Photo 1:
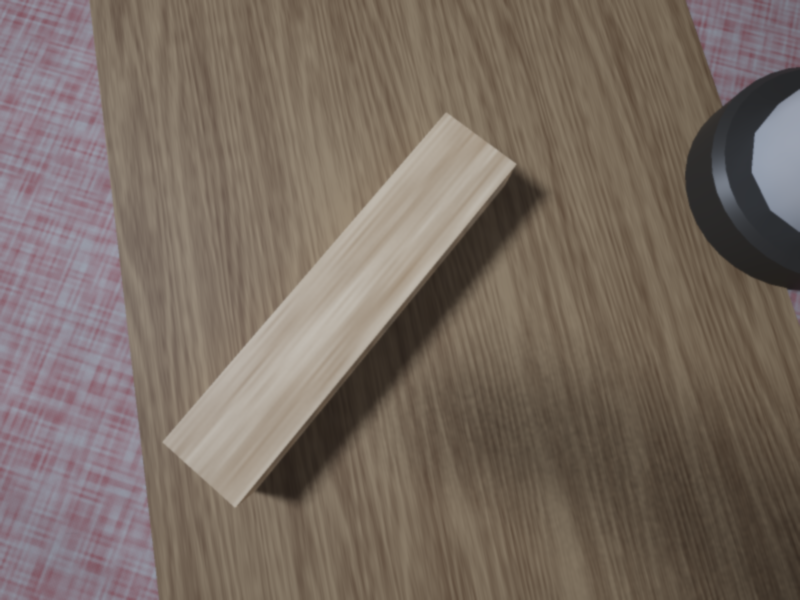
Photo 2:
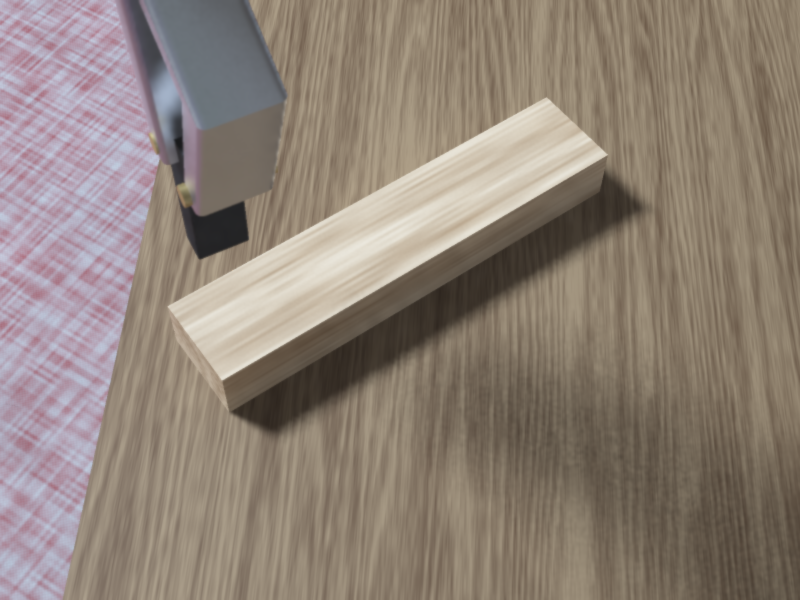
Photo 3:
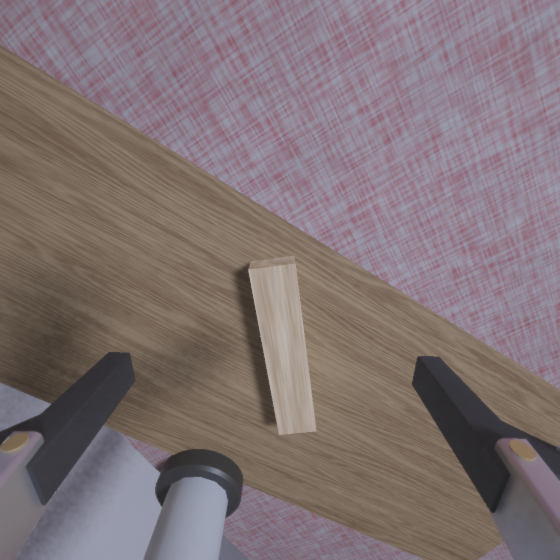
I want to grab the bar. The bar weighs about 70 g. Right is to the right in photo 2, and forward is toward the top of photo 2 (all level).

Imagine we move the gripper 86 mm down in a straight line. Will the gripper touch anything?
No
